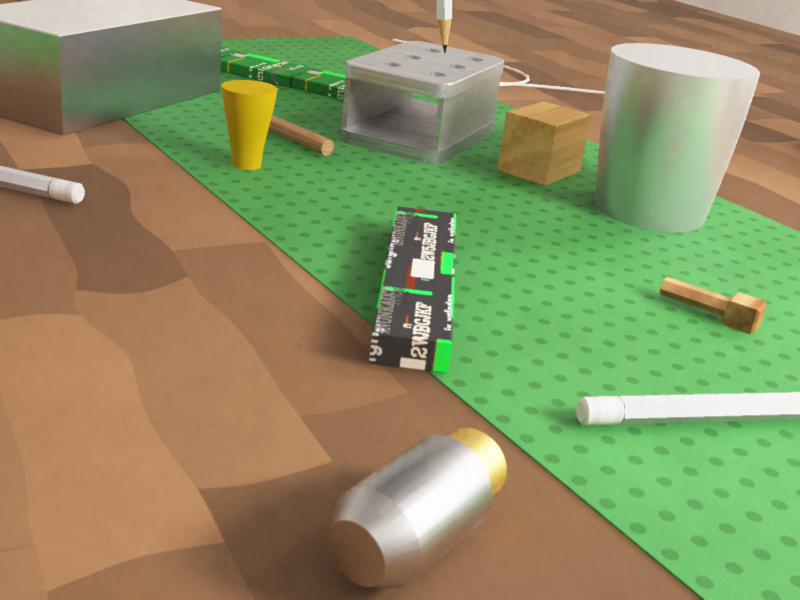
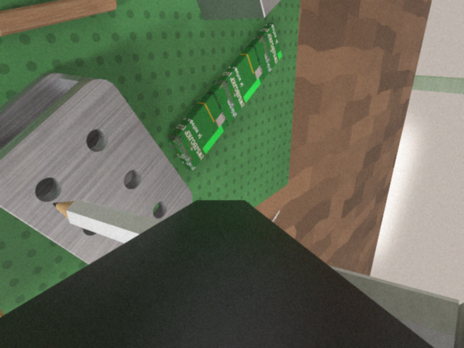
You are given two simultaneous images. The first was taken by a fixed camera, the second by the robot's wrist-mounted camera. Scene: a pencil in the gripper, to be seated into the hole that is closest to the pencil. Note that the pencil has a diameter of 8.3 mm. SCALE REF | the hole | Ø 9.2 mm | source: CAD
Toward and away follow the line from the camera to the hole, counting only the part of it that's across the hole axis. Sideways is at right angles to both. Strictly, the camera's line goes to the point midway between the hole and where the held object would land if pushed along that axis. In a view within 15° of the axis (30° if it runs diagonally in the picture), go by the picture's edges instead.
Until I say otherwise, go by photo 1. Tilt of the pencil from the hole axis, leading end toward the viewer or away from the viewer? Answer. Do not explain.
away
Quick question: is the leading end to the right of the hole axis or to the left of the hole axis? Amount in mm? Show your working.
Leading end at (444,52), hole at (437,74)
Gap along the axis ≈ 11.6 mm
Pushed straight in, it lands at (442,76)
Its miss has a component of 4.8 px to the right
Scale that way ≈ 2.0 px/mm
Offset = 4.8 / 2.0 = 2.4 mm
Answer: right, 2.4 mm
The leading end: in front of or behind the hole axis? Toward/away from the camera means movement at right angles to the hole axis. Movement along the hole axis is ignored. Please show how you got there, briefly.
Photo 1: leading end at (444,52), hole at (437,74)
Photo 2: leading end at (53,203), hole at (48,189)
Let g be the gap along the axis, d the offset away from photo 1's camera, and s the offset to the right in photo 1
s ≈ 2.4 mm
In photo 1 it looks 10.8 mm out along the axis: 0.98 g + 0.22 d = 10.8
In photo 2 it looks 4.0 mm out along the axis: 0.49 g + 0.84 d + 0.23 s = 4.0
Solving: g = 11.6 mm, d = -2.7 mm
Answer: in front
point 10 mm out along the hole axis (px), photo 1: (439,54)
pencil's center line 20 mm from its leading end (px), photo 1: (444,11)
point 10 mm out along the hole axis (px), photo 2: (61,197)
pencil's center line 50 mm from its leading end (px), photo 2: (148,233)
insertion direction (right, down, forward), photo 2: [-0.78, -0.25, 0.57]
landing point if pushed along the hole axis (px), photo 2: (38,194)
